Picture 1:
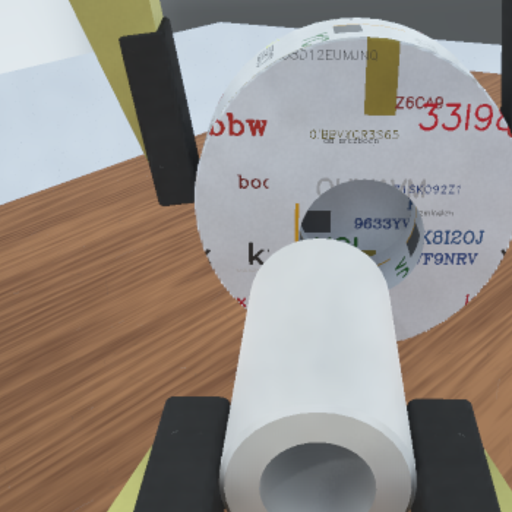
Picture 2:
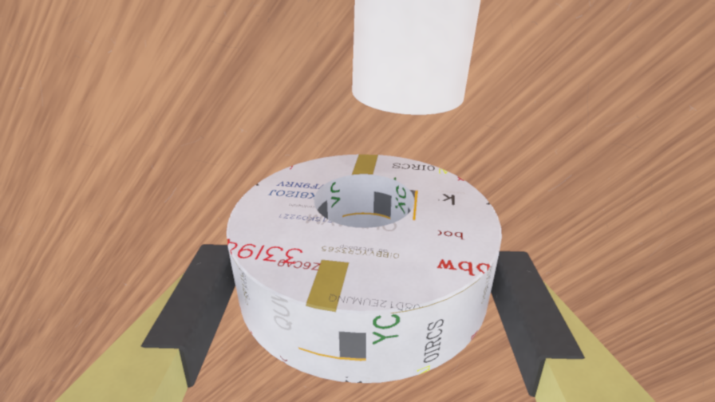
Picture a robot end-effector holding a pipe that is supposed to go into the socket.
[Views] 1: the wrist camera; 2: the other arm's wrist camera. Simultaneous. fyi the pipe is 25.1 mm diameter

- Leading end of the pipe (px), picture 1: (319, 303)
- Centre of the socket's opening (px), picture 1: (361, 240)
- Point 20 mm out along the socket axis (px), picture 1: (369, 282)
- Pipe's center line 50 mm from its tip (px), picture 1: (317, 480)
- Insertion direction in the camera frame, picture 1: [-0.03, -0.52, 0.86]
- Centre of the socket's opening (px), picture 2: (363, 198)
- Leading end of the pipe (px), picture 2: (407, 92)
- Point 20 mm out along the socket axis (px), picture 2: (364, 128)
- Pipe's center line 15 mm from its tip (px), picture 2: (414, 23)
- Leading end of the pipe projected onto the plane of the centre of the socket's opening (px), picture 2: (401, 202)
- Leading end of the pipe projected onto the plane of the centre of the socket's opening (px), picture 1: (314, 238)
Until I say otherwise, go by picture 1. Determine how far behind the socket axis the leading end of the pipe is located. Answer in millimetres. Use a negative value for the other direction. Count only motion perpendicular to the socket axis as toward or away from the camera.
-2.0
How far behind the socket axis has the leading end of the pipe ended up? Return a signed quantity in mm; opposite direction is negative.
-2.0
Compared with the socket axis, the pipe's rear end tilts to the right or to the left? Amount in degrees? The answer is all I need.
Left, 2°
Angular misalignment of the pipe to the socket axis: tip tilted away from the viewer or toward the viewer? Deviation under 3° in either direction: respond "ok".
ok
